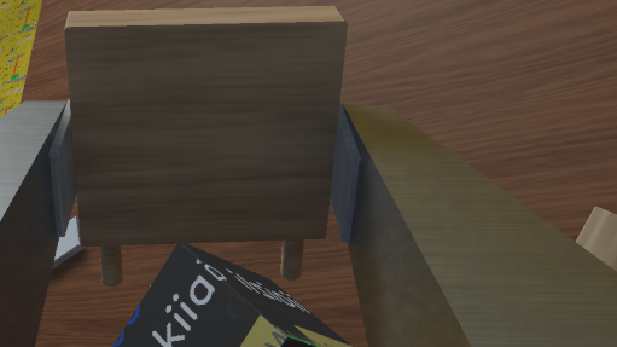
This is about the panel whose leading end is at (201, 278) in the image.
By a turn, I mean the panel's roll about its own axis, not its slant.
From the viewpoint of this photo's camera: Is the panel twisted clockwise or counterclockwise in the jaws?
Counterclockwise
